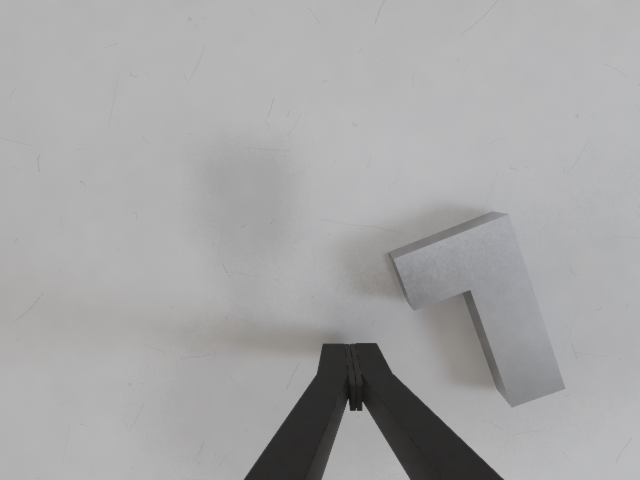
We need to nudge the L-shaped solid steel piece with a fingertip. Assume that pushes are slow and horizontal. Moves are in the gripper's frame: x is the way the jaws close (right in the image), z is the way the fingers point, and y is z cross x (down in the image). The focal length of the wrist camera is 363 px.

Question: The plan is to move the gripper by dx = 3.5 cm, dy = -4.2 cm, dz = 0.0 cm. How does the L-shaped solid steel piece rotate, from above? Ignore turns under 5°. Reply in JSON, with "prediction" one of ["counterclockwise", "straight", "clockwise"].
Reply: {"prediction": "clockwise"}

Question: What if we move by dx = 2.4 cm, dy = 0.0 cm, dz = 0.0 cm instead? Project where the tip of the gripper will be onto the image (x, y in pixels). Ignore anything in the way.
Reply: [409, 354]

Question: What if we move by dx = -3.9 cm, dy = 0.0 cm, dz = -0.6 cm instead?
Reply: [252, 362]
